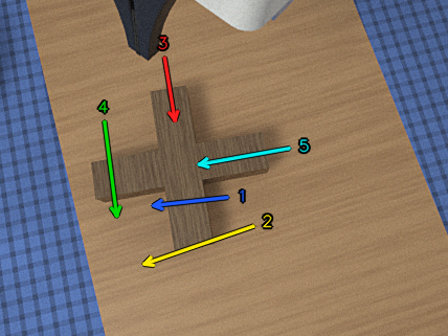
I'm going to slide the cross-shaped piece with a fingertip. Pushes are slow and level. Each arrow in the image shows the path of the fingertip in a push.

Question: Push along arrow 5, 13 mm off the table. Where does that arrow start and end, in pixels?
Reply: From [289, 148] to [199, 164]

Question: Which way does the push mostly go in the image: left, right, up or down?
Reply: left

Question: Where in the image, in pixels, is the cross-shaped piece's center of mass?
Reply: [182, 167]

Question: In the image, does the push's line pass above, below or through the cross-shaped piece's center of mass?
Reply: Through it

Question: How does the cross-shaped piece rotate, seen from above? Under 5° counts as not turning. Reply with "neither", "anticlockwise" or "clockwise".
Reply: neither
